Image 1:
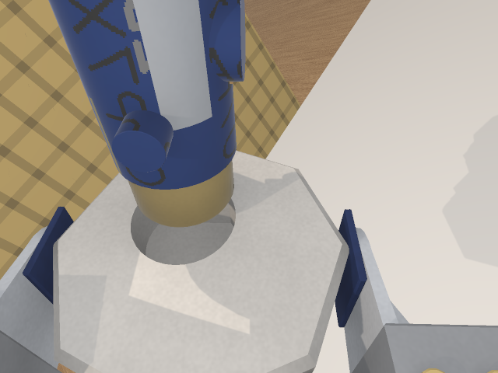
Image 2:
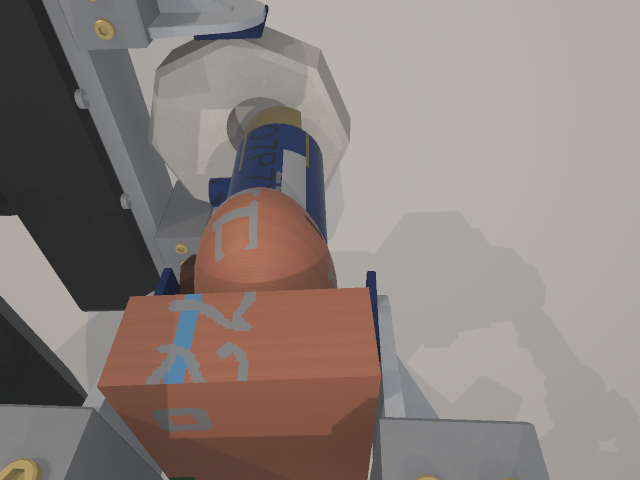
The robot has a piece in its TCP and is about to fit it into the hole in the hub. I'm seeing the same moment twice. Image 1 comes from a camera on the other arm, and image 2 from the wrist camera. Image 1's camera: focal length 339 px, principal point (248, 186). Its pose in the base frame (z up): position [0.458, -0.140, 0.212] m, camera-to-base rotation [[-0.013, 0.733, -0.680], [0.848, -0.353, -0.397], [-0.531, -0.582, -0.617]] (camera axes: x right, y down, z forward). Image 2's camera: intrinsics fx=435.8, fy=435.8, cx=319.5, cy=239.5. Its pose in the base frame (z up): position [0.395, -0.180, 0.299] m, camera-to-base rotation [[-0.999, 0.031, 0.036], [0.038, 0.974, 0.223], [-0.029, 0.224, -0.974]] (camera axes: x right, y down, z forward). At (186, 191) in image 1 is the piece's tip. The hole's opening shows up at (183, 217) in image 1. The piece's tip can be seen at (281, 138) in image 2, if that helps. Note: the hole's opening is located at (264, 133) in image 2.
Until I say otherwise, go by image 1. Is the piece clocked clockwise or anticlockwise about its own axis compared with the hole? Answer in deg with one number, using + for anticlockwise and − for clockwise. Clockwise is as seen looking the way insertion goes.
0

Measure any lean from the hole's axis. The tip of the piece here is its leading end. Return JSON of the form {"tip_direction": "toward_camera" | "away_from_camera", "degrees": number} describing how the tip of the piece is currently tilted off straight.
{"tip_direction": "toward_camera", "degrees": 5}

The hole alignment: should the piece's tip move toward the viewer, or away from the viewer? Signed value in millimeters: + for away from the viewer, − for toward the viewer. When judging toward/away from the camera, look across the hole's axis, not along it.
-4.7
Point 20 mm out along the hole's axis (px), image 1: (162, 148)
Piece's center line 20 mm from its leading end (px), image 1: (168, 110)
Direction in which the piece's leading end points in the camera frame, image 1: [0.02, 0.70, 0.71]
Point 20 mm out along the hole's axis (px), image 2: (252, 174)
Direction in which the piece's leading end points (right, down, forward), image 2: [-0.03, -0.69, 0.72]
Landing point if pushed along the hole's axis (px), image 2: (282, 134)
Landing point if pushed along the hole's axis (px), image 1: (188, 197)
